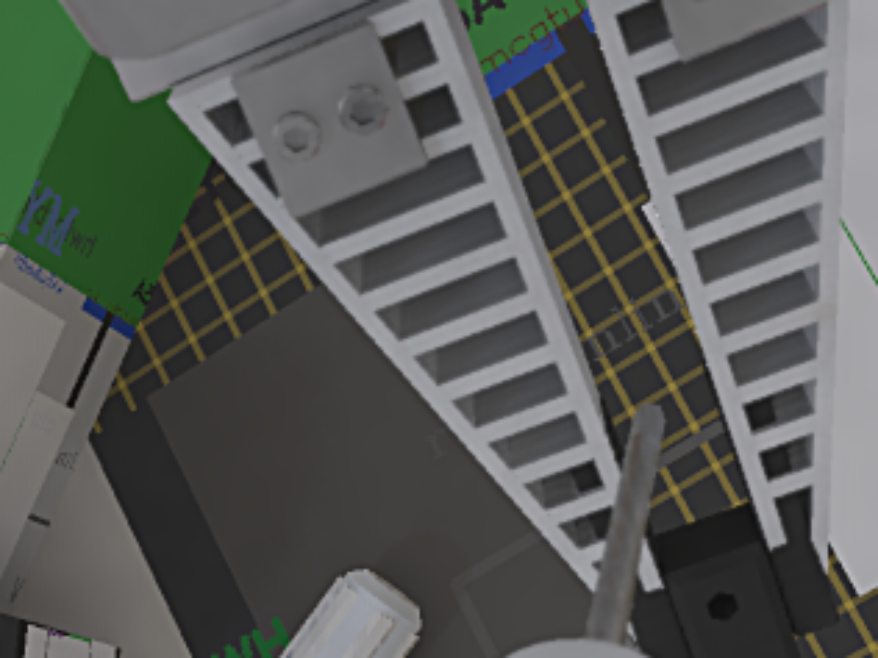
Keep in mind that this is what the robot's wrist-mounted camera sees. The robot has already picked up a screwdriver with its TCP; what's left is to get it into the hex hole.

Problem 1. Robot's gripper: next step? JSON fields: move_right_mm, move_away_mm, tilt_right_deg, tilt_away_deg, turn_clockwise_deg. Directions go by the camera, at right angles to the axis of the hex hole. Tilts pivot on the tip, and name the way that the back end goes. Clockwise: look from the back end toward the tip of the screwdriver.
{"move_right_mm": 2.8, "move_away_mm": 36.8, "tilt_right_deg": 8, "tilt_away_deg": 1, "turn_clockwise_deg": 0}
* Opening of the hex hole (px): x=722, y=606
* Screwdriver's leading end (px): x=649, y=416
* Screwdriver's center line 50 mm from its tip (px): x=611, y=605
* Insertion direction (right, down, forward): [0.00, -0.49, 0.87]
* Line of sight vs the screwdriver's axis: 20°
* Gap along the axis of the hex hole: 25.5 mm
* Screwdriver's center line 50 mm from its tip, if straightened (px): x=691, y=591
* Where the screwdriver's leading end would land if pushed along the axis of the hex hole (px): x=634, y=352
